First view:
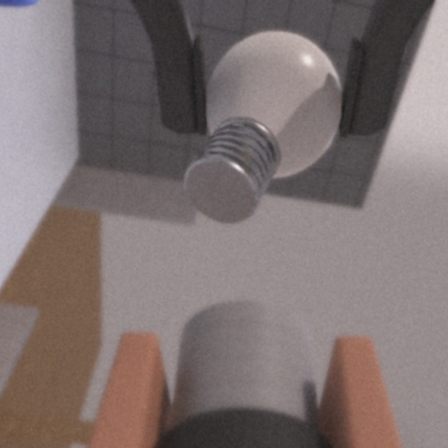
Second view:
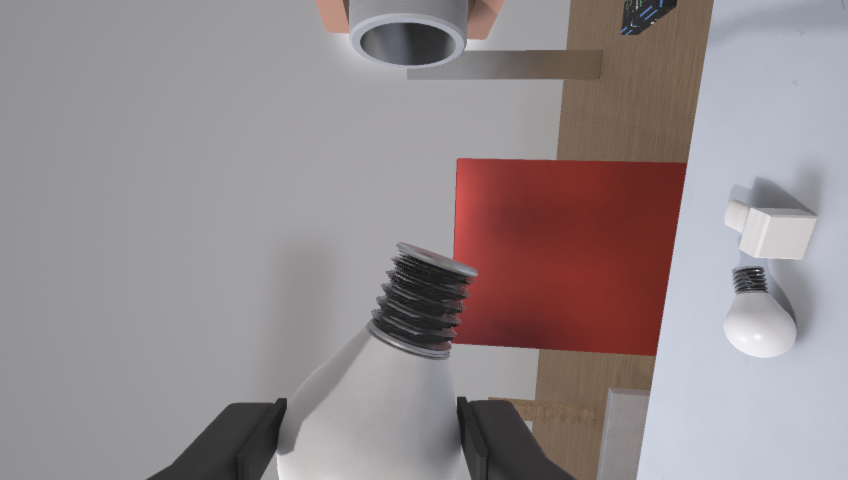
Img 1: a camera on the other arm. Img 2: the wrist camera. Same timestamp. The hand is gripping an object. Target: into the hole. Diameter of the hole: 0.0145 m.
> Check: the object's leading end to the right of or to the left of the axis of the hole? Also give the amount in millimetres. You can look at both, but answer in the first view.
5.2 mm left
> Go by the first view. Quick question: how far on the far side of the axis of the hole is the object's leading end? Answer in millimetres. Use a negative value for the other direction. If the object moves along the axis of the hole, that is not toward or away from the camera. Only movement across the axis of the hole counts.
+0.6
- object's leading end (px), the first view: (218, 194)
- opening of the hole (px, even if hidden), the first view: (246, 340)
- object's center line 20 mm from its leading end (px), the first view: (256, 134)
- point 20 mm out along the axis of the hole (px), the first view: (247, 239)
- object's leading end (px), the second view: (438, 255)
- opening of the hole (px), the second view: (408, 46)
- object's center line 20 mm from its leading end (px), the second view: (394, 375)
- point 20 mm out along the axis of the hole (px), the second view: (406, 179)
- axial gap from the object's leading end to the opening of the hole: 31.7 mm
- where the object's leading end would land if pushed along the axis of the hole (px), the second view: (442, 48)
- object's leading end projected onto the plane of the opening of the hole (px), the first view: (207, 341)
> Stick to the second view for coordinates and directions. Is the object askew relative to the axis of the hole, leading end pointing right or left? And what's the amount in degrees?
19° right
